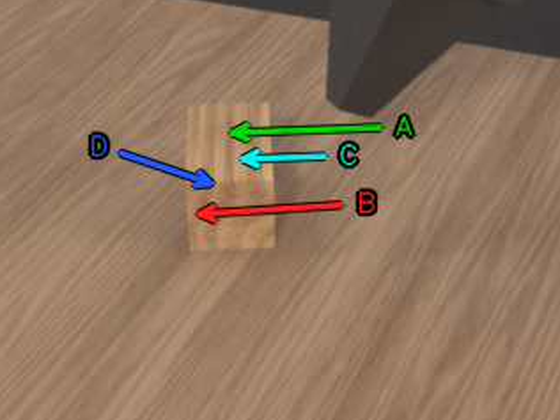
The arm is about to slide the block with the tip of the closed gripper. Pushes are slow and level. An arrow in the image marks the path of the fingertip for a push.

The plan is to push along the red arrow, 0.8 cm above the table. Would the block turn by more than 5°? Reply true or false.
true
